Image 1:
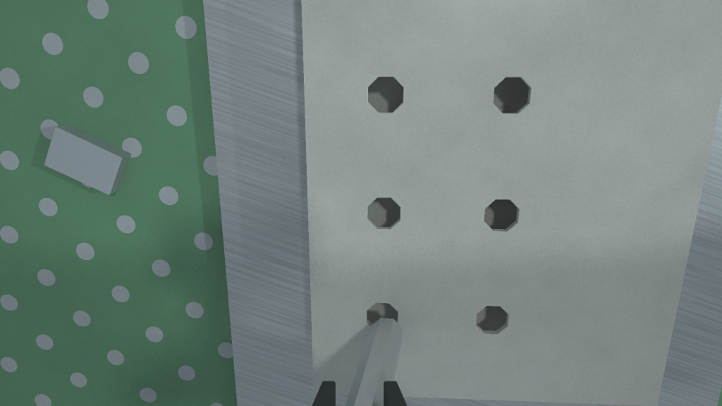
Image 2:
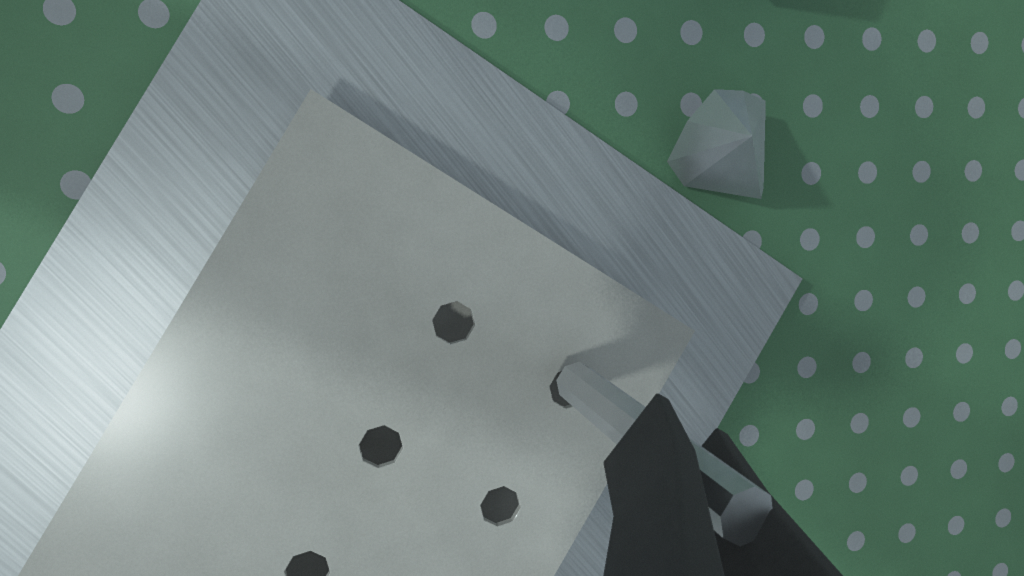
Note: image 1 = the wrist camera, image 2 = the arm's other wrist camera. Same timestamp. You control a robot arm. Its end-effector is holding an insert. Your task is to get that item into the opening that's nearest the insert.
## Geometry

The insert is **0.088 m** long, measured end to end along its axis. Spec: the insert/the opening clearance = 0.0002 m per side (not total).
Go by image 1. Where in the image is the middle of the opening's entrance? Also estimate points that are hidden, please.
(382, 317)

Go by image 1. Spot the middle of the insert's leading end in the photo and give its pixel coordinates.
(386, 332)

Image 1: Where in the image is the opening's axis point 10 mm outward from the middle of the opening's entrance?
(381, 330)

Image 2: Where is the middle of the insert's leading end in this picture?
(575, 381)

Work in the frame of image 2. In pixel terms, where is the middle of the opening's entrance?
(569, 388)

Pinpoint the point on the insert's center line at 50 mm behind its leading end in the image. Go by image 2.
(654, 443)

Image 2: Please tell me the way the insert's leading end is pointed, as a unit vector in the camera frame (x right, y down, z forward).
[-0.32, -0.20, 0.93]

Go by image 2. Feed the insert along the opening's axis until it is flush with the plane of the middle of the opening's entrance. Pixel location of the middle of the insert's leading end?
(569, 377)

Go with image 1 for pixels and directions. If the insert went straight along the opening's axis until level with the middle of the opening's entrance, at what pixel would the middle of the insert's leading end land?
(386, 324)

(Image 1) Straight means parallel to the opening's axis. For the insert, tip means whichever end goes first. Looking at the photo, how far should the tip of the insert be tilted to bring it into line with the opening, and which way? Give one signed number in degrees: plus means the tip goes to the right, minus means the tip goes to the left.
-7.4°

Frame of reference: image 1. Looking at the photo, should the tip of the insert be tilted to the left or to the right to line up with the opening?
To the left.

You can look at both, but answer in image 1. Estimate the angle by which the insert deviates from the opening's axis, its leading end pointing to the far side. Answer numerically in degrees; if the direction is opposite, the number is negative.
2.1

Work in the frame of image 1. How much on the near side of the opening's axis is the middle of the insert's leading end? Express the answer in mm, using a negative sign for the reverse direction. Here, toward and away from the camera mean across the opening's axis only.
-3

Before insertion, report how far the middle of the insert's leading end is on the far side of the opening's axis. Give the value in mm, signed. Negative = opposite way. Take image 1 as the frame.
3

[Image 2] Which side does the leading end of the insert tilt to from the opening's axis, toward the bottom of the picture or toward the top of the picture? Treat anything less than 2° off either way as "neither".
up

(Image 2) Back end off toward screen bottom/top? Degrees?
Toward screen bottom, 5.6°
